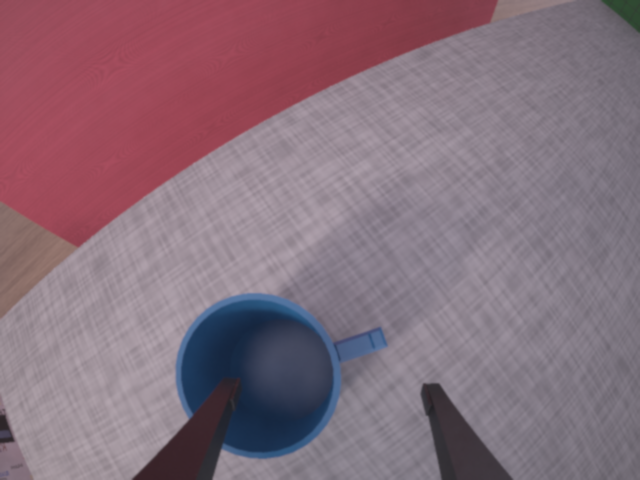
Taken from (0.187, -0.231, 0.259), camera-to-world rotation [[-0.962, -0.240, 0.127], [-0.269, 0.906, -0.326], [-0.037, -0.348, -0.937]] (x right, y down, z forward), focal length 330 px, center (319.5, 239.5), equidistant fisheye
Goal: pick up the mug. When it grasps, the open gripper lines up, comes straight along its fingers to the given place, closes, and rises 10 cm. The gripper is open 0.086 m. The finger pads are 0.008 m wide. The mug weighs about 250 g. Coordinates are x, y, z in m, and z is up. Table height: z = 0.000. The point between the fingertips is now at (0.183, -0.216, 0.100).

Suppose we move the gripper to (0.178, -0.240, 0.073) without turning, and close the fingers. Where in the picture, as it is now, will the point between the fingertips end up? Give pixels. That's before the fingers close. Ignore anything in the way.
(351, 346)

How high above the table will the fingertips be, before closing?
0.073 m

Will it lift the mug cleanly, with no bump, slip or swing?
Yes

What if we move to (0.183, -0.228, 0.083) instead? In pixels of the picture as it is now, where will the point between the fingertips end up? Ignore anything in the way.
(337, 364)

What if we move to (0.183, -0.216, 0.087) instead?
(331, 386)
